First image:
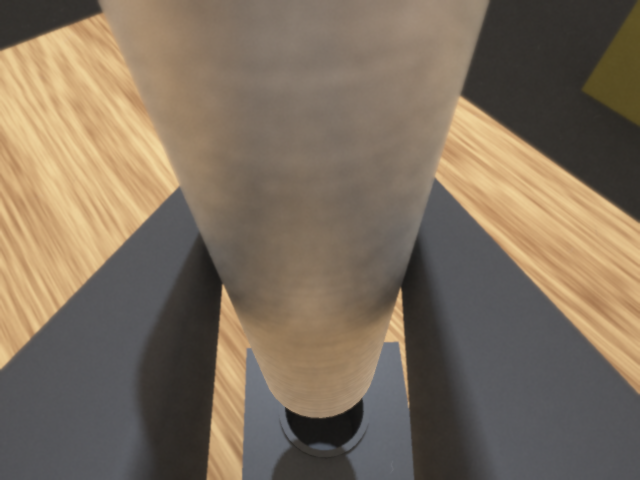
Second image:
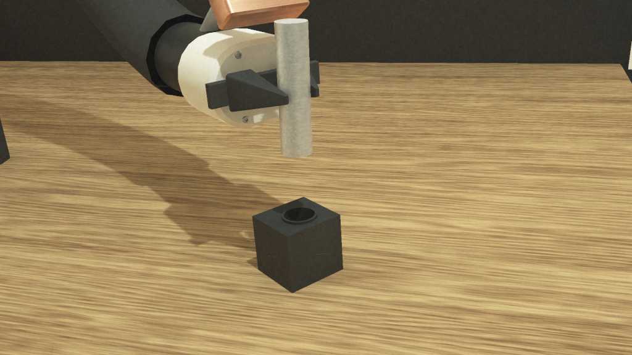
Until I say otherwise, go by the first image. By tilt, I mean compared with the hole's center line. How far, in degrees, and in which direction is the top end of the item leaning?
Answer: 2° to the left
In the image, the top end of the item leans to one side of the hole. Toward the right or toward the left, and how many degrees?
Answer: Toward the left, 2°
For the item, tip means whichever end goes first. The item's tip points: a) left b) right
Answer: b
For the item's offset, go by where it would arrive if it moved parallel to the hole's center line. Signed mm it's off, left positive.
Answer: 2 mm
